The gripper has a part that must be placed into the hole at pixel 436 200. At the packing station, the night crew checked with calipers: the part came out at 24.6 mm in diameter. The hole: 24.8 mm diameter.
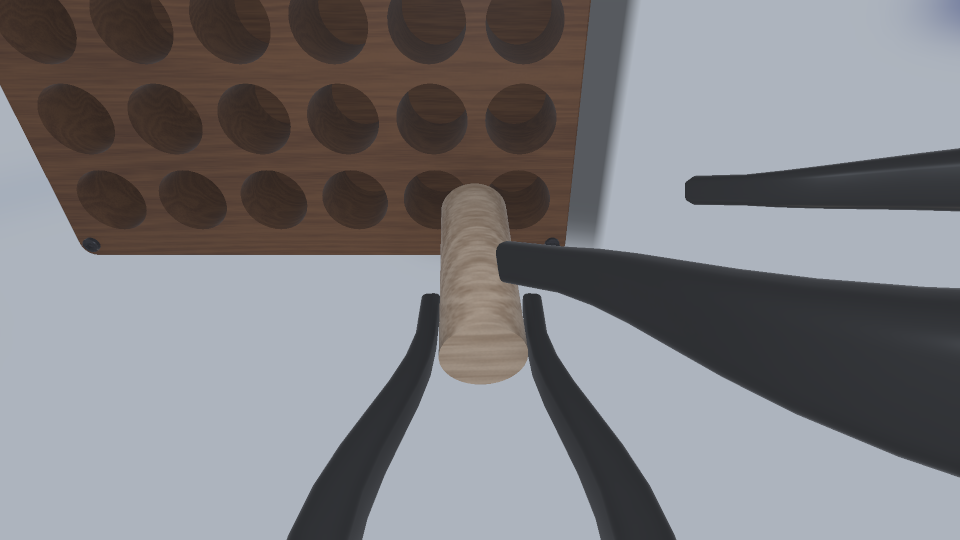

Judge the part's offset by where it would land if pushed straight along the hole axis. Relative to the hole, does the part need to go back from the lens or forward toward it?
Forward toward the lens, 1 mm.
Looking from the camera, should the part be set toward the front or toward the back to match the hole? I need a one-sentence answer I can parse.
It should be set toward the front.
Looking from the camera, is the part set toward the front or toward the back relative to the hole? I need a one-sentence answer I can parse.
It is set toward the back.
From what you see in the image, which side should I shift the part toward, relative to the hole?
The left
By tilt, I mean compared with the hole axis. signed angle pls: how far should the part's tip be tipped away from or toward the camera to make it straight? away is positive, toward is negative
+6°
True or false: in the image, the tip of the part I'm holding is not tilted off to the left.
False
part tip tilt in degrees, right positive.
-4
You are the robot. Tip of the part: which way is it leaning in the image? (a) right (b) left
b
